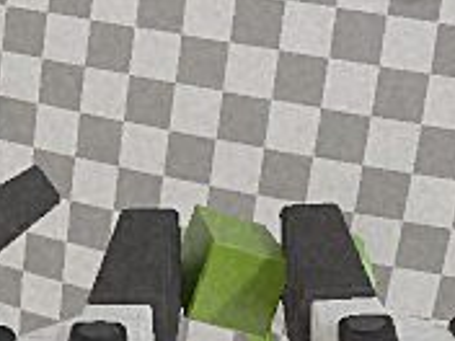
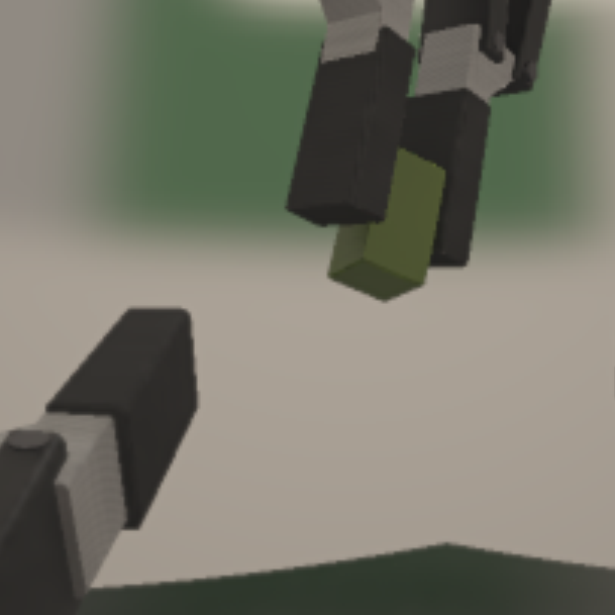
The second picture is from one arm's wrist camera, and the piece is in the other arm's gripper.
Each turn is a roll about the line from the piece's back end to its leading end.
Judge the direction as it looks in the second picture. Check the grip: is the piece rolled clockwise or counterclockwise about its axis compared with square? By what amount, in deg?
counterclockwise, 21°

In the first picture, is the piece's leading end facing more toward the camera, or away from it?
away

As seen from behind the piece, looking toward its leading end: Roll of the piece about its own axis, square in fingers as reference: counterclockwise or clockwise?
clockwise

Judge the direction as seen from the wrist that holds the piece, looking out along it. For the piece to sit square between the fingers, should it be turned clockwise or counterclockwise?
counterclockwise
